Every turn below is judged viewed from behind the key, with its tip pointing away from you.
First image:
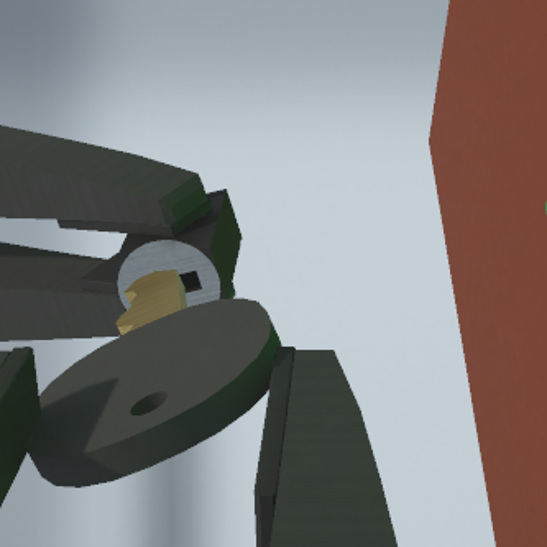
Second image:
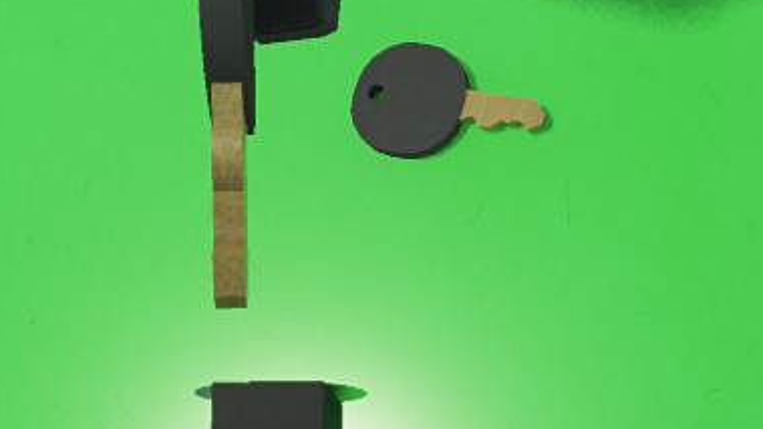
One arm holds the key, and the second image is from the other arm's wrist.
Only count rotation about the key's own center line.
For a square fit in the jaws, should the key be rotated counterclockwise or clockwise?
clockwise

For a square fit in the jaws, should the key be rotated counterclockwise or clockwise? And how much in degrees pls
clockwise, 22°
